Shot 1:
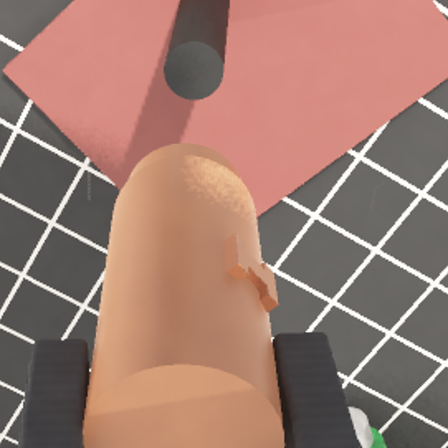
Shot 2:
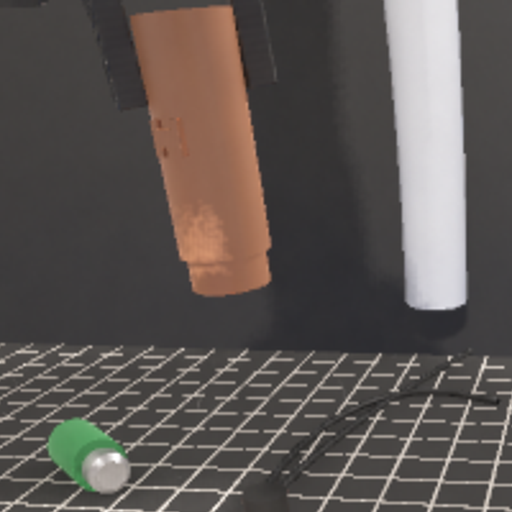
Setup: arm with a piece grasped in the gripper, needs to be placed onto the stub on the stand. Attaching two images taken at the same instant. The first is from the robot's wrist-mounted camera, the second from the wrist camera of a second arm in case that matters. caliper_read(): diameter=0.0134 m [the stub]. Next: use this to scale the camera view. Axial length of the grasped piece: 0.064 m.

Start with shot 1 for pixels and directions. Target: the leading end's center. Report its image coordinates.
(184,198)

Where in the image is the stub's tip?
(193,71)

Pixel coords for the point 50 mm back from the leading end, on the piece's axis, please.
(183,372)

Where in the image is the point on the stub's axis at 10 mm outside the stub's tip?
(190,87)

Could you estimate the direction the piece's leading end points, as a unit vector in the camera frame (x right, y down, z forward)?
[0.03, -0.57, 0.82]

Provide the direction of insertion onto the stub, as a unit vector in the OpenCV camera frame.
[0.09, -0.57, 0.81]

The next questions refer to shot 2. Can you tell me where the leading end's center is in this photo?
(232,284)

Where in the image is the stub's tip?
(264,492)

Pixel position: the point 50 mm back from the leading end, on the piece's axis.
(193,78)

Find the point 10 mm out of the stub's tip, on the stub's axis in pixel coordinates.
(260,461)

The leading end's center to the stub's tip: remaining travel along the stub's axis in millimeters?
61.3 mm

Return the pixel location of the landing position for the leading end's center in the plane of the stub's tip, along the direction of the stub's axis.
(257,492)

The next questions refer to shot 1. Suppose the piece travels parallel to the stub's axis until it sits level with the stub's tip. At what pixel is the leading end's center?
(202,74)

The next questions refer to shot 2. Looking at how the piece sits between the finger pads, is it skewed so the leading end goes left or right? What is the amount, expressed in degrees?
left, 3 degrees

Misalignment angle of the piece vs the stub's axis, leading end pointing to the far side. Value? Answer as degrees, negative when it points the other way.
1

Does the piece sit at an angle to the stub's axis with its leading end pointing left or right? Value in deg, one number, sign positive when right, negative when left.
3

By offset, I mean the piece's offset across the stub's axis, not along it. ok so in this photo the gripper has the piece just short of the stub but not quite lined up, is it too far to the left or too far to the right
too far to the left
